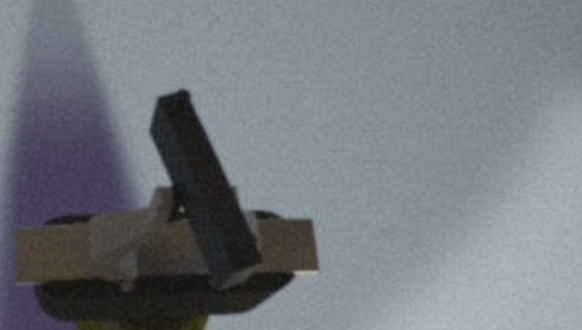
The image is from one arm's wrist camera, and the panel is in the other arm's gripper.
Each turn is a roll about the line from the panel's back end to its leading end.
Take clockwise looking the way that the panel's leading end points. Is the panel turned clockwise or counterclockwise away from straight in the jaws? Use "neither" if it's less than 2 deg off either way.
clockwise

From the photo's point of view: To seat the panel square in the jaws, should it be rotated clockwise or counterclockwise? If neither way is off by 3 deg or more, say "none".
clockwise
